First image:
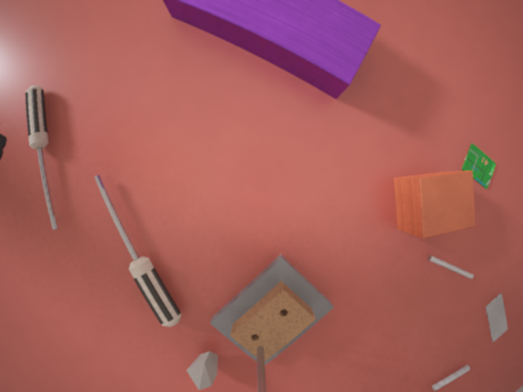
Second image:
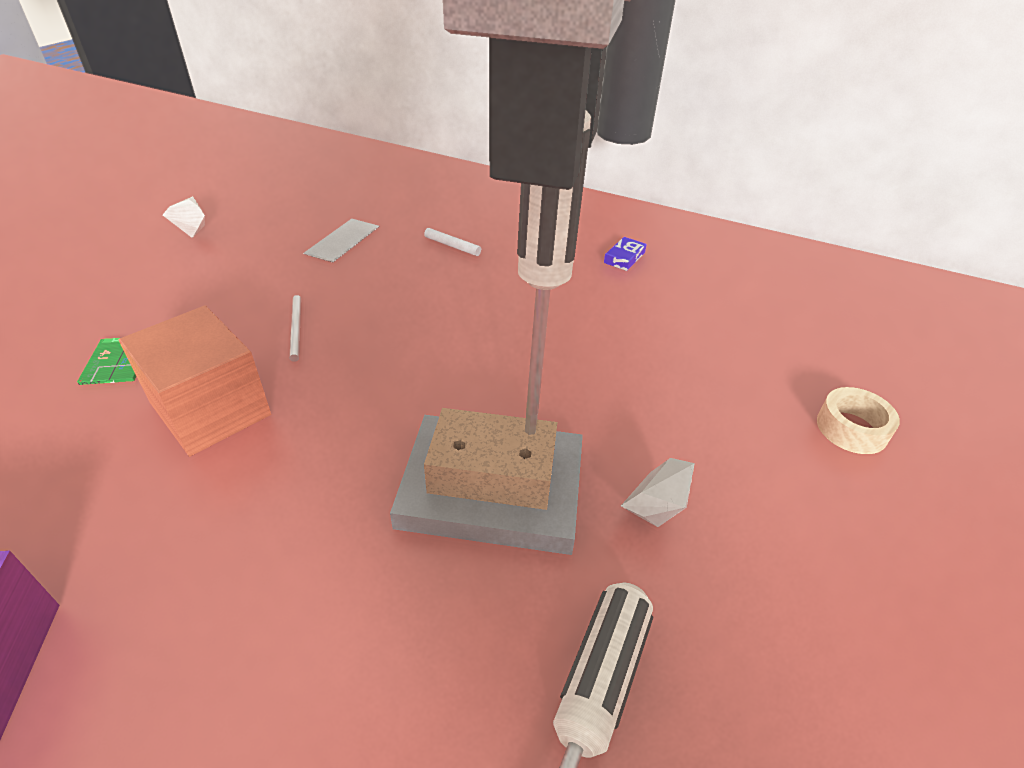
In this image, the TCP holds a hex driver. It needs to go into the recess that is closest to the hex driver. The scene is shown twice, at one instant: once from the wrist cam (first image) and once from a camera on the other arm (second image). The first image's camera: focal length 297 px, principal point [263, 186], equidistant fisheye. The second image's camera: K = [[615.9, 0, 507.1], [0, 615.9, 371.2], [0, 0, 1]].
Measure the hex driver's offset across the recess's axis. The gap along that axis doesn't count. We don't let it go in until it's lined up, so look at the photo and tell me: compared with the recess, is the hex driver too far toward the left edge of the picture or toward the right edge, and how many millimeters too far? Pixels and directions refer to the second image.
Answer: Toward the right edge, 1.3 mm

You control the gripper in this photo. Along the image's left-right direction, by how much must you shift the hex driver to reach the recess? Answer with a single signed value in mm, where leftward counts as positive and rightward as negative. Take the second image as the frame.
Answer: +1.3 mm

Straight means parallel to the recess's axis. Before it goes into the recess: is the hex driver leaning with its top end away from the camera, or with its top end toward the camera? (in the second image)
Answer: away

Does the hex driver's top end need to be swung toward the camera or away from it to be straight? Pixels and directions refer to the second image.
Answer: The top end needs to be swung toward the camera.

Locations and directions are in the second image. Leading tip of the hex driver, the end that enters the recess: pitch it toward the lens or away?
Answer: Away

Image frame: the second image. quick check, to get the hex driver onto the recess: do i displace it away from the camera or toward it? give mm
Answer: toward the camera, 5.3 mm

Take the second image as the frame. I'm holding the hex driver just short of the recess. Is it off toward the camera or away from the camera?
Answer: It's off away from the camera.

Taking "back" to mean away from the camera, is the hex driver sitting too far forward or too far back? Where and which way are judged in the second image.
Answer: too far back
